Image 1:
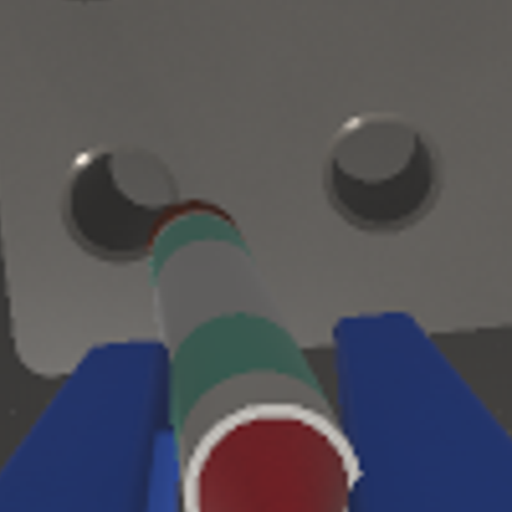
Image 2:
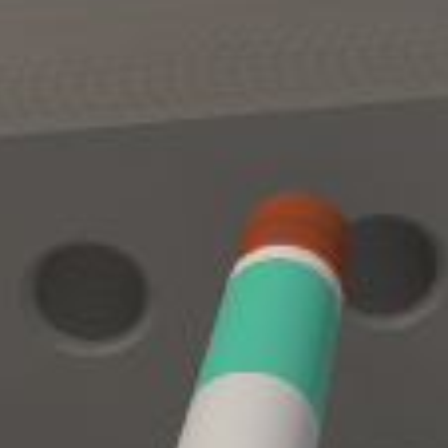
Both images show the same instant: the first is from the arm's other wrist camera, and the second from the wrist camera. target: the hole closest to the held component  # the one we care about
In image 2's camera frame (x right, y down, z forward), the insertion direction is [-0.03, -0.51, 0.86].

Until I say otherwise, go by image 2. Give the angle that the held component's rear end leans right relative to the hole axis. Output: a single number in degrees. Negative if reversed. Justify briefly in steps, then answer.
Leading end at (299, 234)
30 mm back along its center line: (255, 418)
If it were straight, that would be at (299, 419)
The difference has a component of 44.0 px left
At about 12.64 px/mm, that's 44.0 / 12.64 = 3.5 mm
Its rear end leans asin(3.5 / 30) = 7° that way, so its leading end points right
=> -7
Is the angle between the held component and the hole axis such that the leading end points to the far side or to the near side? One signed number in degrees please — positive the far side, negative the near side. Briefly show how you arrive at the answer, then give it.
Leading end at (299, 234)
30 mm back along its center line: (255, 418)
If it were straight, that would be at (299, 419)
The difference has a component of 1.9 px to the near side
At about 10.23 px/mm, that's 1.9 / 10.23 = 0.2 mm
Its rear end leans asin(0.2 / 30) = 0° that way
=> 0
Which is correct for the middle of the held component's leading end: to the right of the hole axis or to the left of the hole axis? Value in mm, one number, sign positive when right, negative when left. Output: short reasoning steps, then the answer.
Leading end at (299, 234), hole at (381, 273)
Gap along the axis ≈ 0.6 mm
Pushed straight in, it lands at (299, 231)
Its miss has a component of 80.4 px left
Scale that way ≈ 10.16 px/mm
Offset = 80.4 / 10.16 = 7.9 mm
=> -7.9
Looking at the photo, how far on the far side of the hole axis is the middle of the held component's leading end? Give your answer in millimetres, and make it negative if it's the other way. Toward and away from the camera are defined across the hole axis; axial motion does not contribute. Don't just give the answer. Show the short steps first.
Leading end at (299, 234), hole at (381, 273)
Gap along the axis ≈ 0.6 mm
Pushed straight in, it lands at (299, 231)
Its miss has a component of 46.4 px to the near side
Scale that way ≈ 8.81 px/mm
Offset = 46.4 / 8.81 = 5.3 mm
=> -5.3
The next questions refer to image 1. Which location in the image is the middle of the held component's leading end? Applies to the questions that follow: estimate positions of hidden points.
(193, 245)
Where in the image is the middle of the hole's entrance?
(119, 203)
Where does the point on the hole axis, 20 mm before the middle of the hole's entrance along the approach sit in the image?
(98, 228)
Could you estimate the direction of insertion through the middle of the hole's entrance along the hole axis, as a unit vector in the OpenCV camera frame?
[0.04, -0.07, 1.00]
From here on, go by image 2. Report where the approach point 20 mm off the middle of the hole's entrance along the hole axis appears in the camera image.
(393, 390)
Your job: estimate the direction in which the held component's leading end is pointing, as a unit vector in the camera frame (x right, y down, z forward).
[0.09, -0.51, 0.86]
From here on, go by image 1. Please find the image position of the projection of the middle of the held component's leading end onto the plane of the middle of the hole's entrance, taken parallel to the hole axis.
(194, 244)
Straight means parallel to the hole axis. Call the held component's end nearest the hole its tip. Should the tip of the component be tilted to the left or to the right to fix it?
The tip should be tilted to the right.
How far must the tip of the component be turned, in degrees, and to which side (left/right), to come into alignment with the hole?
7 degrees, right
